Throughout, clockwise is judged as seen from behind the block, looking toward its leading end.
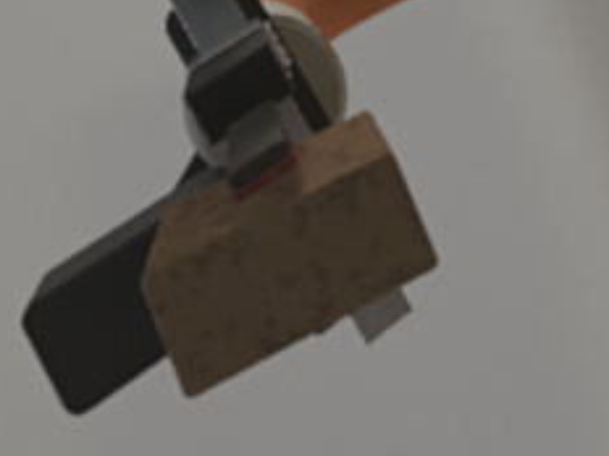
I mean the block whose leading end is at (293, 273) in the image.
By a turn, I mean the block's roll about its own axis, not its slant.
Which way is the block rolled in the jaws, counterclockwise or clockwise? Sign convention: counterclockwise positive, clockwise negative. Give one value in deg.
8
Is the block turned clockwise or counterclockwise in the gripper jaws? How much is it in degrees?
8° counterclockwise
